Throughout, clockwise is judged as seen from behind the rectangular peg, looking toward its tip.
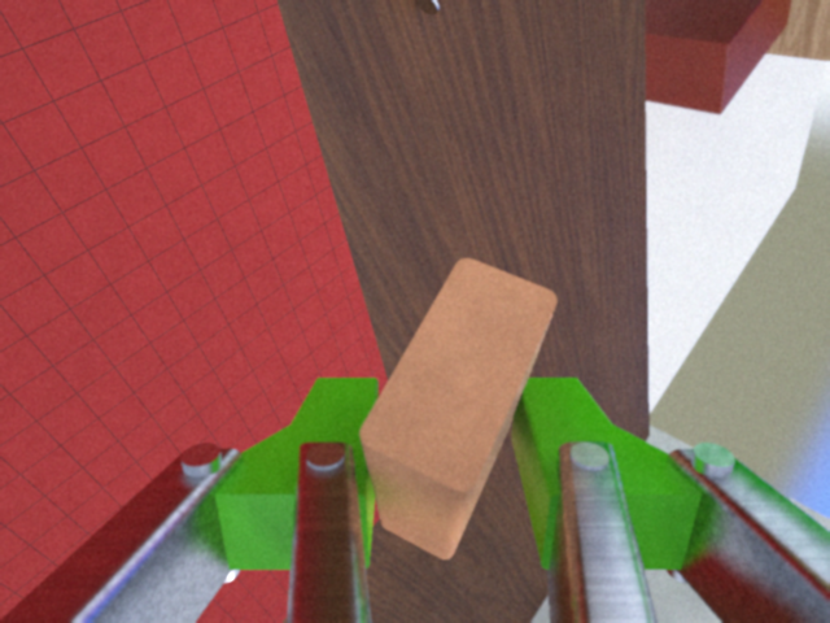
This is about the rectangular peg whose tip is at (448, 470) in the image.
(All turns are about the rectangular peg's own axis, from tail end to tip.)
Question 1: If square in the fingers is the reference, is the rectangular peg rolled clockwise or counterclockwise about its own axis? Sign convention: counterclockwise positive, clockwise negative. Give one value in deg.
-27

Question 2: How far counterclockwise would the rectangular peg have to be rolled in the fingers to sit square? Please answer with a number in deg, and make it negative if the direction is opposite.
+27
